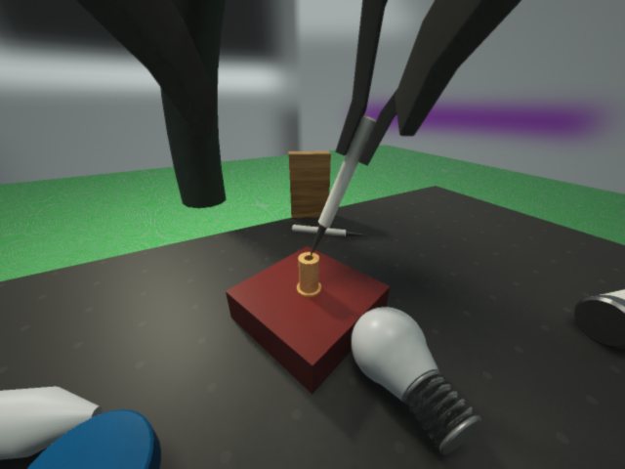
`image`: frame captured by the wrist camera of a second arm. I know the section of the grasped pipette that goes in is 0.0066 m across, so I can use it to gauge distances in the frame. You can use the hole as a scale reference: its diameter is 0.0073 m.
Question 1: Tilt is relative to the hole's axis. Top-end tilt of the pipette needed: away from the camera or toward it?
The top end needs tilting 3° toward the camera.

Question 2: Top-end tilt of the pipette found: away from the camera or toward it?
The top end is tilted 3° away from the camera.

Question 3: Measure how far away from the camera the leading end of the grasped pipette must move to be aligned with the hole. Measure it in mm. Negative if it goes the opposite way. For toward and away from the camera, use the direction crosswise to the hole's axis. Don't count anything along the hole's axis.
-3.0

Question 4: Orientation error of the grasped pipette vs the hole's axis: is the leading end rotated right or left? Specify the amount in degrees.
Left, 20°

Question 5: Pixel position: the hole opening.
[308, 257]

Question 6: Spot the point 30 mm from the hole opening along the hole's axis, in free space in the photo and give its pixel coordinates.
[308, 221]

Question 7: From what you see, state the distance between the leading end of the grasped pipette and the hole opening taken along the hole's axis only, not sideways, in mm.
0.4 mm

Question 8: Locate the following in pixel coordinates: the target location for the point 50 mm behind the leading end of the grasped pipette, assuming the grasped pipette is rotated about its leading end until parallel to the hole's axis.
[310, 190]

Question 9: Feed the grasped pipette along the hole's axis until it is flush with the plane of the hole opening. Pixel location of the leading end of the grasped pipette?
[310, 255]
